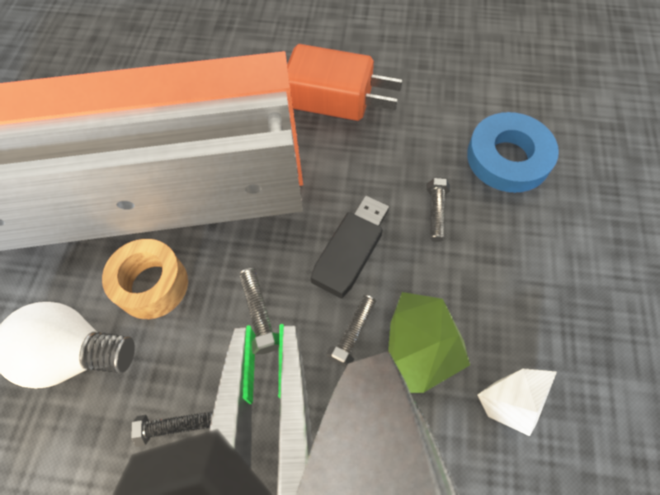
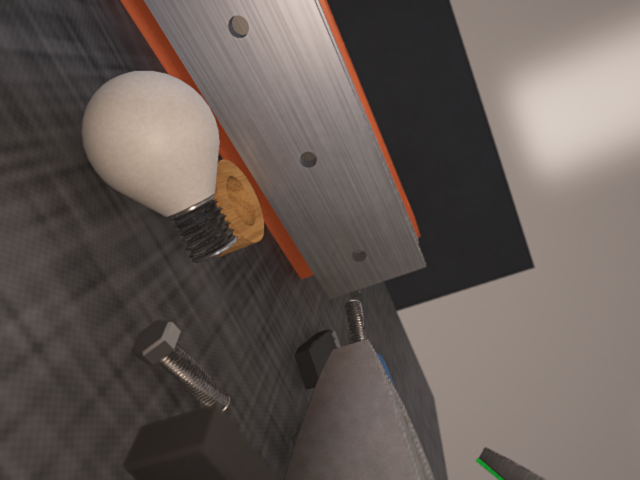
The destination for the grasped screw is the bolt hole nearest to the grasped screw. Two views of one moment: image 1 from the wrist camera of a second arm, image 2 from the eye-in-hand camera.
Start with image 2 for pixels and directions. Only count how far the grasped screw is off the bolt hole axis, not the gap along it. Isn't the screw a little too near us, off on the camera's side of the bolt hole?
Yes
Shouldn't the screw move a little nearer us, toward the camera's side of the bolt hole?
No
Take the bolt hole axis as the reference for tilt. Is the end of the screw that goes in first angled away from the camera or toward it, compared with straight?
toward
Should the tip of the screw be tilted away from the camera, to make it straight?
Yes
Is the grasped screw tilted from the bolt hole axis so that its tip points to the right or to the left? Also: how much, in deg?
2.4° left
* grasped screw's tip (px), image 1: x=247, y=271
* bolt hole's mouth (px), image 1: x=253, y=189
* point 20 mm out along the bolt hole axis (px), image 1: x=256, y=235
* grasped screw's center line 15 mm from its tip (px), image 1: x=258, y=310
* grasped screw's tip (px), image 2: x=353, y=304
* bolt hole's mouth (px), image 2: x=358, y=255
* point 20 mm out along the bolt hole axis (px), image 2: x=362, y=287
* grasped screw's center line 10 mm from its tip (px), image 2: x=356, y=328
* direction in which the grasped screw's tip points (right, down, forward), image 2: [-0.04, -0.70, 0.71]
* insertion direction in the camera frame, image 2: [0.02, -0.57, 0.82]
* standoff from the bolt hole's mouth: 3.3 cm
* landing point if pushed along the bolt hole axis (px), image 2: x=349, y=249
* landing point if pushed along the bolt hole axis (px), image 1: x=242, y=194
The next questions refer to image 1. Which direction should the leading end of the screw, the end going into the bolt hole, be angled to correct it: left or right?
right
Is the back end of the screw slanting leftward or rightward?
It slants rightward.
